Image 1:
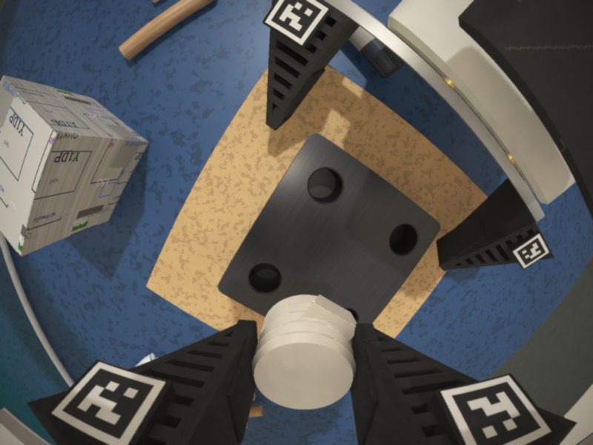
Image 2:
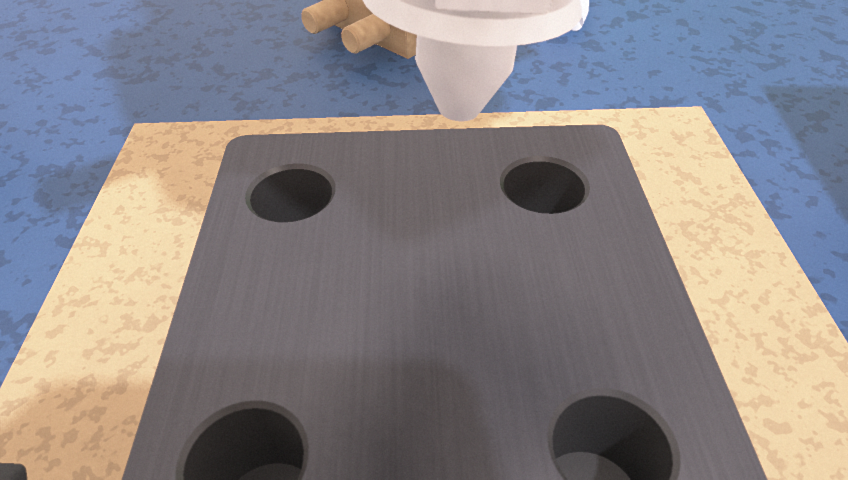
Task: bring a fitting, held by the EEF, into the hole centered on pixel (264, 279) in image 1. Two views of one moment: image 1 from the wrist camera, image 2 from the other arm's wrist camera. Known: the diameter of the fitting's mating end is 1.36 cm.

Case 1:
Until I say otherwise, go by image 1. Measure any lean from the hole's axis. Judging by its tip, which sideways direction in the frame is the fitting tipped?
Right
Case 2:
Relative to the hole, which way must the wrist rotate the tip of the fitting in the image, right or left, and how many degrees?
Left, 5.3 degrees
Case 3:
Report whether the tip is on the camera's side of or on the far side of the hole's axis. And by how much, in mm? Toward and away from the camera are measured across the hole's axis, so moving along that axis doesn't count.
far side, 3 mm
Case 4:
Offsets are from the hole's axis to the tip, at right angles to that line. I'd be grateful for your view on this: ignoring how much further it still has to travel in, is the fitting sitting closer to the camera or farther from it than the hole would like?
farther
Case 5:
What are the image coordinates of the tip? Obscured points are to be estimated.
(306, 307)
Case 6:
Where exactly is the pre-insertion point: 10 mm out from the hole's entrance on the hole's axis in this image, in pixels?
(263, 288)
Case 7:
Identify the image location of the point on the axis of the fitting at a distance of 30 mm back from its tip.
(304, 356)
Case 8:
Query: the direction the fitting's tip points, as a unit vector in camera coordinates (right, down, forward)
[0.05, -0.21, 0.98]
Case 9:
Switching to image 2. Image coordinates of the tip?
(458, 110)
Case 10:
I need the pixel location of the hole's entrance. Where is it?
(544, 183)
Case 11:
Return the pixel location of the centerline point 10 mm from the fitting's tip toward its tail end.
(466, 46)
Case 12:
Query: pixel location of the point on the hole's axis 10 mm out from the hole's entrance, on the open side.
(551, 137)
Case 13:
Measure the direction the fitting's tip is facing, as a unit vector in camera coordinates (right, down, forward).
[-0.06, 0.74, 0.67]
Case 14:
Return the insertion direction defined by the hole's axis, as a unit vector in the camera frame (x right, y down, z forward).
[0.01, 0.70, 0.71]
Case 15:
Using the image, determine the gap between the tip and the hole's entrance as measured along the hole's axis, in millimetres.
20 mm
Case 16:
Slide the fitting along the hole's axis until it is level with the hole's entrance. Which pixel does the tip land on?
(455, 211)
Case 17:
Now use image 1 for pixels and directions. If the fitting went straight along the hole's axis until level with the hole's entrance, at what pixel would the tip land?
(302, 285)
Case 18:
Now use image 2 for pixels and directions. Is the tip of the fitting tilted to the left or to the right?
The tip is tilted to the left.
